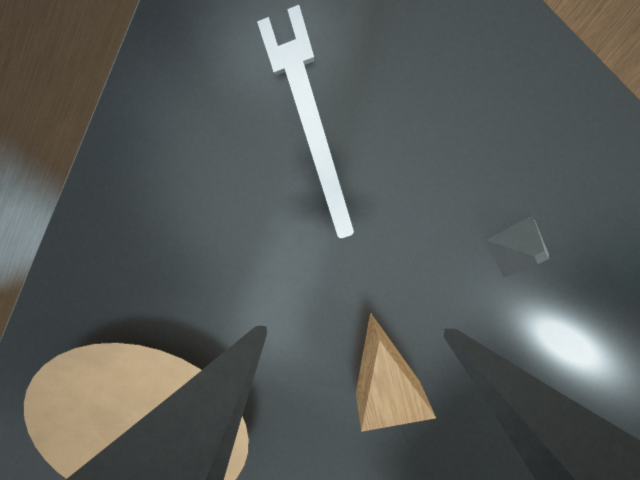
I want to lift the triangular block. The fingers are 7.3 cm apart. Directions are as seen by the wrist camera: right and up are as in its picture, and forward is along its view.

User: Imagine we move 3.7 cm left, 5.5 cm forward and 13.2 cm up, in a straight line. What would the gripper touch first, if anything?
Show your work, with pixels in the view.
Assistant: Path of the gripper's tip: [355, 330] to [284, 89]
Height above the table: 13.3 cm to 4.4 cm
Nothing is in the way.
Answer: Nothing

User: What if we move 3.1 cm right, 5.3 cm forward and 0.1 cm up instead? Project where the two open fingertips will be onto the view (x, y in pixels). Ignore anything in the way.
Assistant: [335, 298] and [453, 300]

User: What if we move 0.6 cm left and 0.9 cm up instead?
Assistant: [252, 307] and [429, 310]

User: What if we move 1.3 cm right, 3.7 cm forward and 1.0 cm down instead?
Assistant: [303, 324] and [434, 326]
